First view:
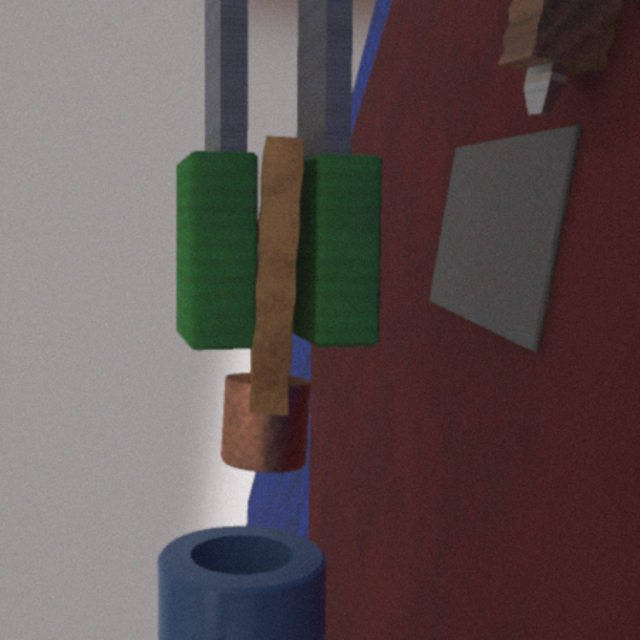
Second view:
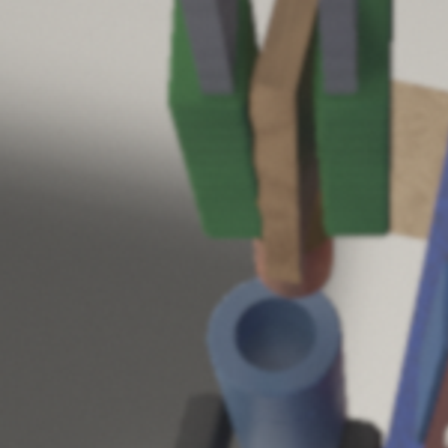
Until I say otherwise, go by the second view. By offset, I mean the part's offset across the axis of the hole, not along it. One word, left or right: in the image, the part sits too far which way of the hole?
right
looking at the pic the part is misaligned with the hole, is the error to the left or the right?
to the right
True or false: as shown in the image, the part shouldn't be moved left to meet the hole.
False
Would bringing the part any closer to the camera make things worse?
No
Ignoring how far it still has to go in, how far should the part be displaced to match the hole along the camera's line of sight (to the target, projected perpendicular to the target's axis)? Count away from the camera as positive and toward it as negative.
-4.2 mm
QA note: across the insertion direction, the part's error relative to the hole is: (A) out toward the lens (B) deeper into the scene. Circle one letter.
B
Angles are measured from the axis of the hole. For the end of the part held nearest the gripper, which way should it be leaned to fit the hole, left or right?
left
